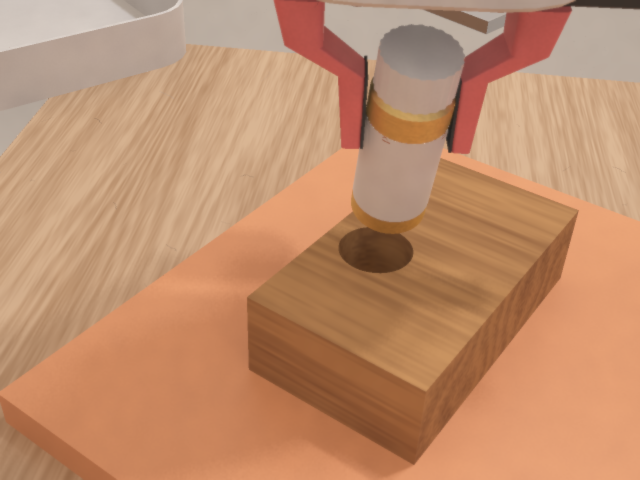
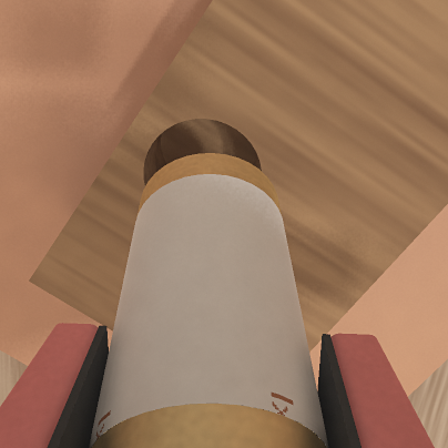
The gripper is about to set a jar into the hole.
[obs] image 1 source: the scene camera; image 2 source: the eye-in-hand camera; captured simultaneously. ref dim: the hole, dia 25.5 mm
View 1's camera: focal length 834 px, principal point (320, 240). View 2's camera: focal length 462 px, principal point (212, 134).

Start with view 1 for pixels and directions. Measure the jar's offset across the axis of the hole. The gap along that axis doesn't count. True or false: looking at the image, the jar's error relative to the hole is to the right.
True
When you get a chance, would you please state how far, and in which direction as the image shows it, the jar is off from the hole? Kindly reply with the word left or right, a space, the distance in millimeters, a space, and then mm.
right 2.4 mm
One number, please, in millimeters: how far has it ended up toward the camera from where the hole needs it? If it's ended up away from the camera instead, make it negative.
-1.3 mm
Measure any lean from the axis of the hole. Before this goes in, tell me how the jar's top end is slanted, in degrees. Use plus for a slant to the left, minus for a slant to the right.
-4°
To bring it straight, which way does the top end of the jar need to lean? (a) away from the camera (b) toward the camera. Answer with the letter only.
a
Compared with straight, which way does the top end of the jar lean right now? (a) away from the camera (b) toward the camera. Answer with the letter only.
b
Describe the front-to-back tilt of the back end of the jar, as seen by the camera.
Leaning toward the camera
